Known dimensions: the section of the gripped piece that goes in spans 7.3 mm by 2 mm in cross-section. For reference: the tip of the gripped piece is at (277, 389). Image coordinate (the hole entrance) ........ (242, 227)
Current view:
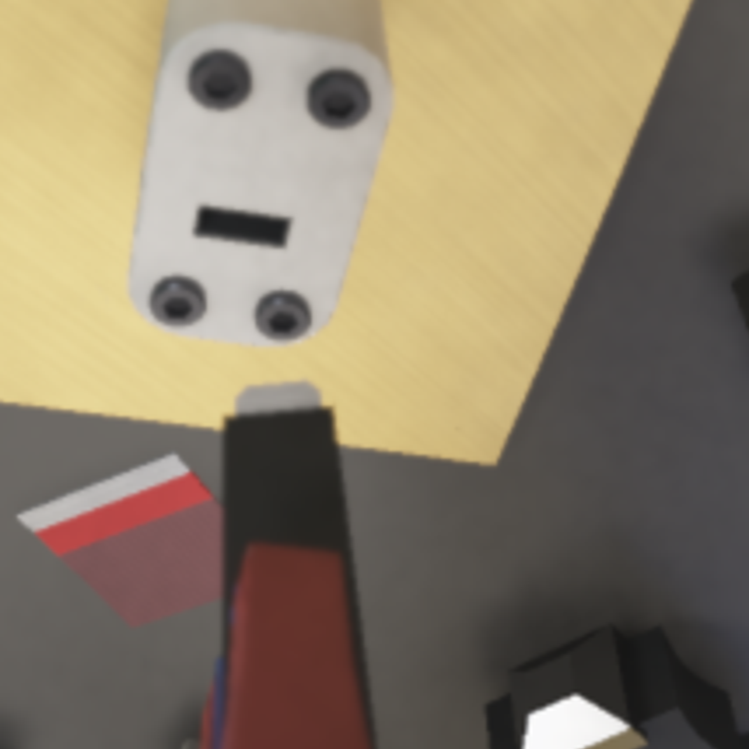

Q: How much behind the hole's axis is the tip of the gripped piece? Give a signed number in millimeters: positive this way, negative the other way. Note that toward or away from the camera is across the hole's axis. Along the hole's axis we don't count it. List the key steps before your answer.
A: Leading end at (277, 389), hole at (242, 227)
Gap along the axis ≈ 21.3 mm
Pushed straight in, it lands at (275, 236)
Its miss has a component of 9.6 px away from the viewer
Scale that way ≈ 8.29 px/mm
Offset = 9.6 / 8.29 = 1.2 mm
Final answer: 1.2

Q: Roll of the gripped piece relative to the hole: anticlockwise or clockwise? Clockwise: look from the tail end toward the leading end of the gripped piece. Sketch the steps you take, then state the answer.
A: Across its leading end, its midline runs from (247, 392) to (307, 387)
Matched to the hole, that would run from (247, 385) to (306, 393)
So it's rolled about 16° anticlockwise
Final answer: Anticlockwise

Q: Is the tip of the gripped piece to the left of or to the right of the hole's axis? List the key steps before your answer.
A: Leading end at (277, 389), hole at (242, 227)
Gap along the axis ≈ 21.3 mm
Pushed straight in, it lands at (275, 236)
Its miss has a component of 33.8 px to the right
Scale that way ≈ 10.47 px/mm
Offset = 33.8 / 10.47 = 3.2 mm
Final answer: Right

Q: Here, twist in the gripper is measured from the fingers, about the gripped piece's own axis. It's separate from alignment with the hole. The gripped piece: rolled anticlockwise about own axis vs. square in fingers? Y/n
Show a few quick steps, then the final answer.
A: Across its leading end, its midline runs from (247, 392) to (307, 387)
Square in the fingers, that would run from (247, 385) to (306, 393)
So it's rolled about 16° anticlockwise
Final answer: Yes

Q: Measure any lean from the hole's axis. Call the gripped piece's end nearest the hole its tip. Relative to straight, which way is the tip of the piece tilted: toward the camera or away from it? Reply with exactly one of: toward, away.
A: away

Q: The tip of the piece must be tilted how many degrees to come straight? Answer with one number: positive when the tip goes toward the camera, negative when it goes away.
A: +10°
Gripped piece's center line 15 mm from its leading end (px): (284, 500)
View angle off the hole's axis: 37 degrees
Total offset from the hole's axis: 3.4 mm
